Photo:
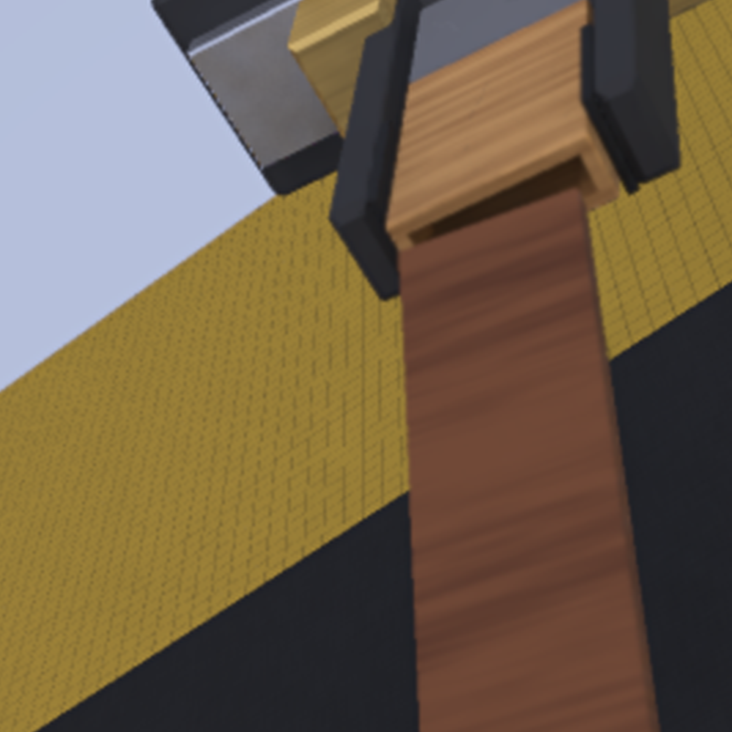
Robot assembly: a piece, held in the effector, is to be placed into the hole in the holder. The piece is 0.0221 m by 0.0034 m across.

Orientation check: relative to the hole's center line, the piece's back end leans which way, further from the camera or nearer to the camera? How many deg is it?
Further, 10°
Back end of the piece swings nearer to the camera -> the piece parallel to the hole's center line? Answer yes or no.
Yes
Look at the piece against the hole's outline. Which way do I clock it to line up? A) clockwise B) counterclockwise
B
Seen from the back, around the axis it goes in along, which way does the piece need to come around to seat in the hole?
Counterclockwise
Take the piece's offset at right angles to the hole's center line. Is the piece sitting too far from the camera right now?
No
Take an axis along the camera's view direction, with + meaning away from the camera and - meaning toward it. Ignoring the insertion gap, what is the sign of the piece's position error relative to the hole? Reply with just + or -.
-
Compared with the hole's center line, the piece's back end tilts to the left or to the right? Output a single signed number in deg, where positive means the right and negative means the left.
6
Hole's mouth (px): (502, 213)
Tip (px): (492, 229)
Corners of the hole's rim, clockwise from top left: (406, 234), (579, 153), (599, 191), (428, 269)
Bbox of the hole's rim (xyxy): [406, 153, 599, 269]
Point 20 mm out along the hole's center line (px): (496, 296)
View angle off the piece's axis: 38°
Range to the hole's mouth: 23.9 cm
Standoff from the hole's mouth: 16.9 mm
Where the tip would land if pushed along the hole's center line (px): (497, 162)
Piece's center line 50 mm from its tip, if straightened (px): (473, 485)
